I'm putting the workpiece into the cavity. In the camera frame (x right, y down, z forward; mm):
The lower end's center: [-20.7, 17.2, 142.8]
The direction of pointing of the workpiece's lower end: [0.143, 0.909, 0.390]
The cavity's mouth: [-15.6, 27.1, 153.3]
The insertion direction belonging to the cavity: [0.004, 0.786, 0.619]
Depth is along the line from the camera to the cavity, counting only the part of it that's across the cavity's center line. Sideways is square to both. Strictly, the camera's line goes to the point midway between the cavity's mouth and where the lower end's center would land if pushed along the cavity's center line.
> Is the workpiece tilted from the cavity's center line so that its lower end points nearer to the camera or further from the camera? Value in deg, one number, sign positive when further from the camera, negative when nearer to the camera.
-16
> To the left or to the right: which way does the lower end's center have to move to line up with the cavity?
right
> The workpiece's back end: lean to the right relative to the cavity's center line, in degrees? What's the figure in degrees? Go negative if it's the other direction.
-5
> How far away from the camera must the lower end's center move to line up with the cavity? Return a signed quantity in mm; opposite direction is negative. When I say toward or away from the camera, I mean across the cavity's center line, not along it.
1.2
